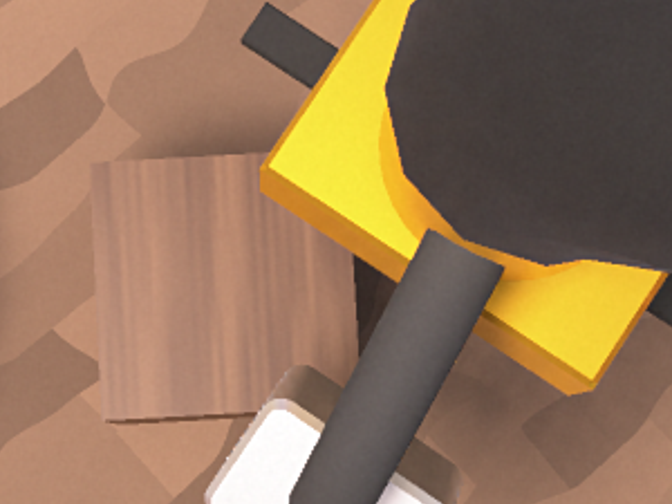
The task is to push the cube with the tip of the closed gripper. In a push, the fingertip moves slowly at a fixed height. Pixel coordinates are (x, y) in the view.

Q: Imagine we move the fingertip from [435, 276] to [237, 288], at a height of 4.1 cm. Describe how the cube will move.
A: It slides along with almost no turn.
